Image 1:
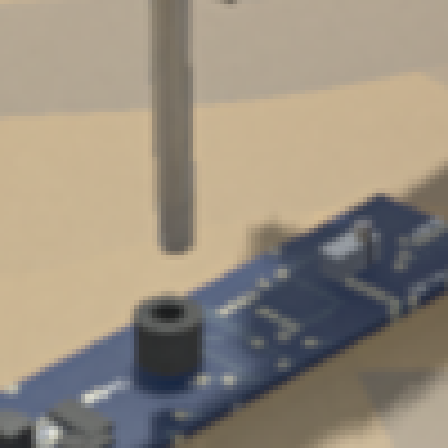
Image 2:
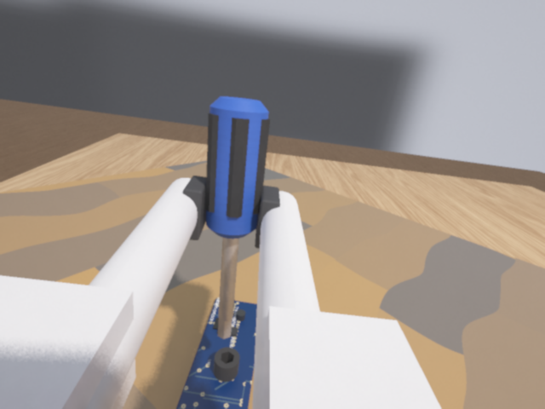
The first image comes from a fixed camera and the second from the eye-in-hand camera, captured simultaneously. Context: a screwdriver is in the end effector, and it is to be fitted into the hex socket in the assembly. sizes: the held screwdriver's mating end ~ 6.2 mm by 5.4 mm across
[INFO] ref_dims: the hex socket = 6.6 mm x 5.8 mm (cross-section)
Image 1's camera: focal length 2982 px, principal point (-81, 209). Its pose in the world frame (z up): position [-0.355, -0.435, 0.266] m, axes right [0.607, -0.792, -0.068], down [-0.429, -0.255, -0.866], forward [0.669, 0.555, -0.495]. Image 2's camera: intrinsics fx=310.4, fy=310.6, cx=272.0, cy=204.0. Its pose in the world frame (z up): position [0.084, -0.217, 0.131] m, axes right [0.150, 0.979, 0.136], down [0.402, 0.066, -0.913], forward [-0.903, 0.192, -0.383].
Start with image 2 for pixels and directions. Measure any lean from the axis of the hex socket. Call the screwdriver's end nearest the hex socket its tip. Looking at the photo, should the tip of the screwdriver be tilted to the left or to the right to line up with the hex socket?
To the left.

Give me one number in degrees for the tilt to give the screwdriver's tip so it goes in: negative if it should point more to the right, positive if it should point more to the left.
+2°

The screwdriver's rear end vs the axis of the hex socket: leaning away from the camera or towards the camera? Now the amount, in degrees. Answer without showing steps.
Away, 2°

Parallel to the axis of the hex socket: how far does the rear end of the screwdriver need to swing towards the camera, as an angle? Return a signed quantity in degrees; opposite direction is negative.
2
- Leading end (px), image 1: (176, 247)
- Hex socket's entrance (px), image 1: (168, 312)
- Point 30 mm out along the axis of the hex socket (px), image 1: (163, 148)
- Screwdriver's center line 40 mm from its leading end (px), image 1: (169, 24)
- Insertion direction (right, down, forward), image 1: [0.07, 0.87, 0.49]
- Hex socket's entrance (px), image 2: (227, 357)
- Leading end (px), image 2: (224, 334)
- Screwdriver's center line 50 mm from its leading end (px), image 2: (231, 230)
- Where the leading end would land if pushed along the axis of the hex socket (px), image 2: (222, 356)
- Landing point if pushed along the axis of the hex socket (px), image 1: (178, 318)
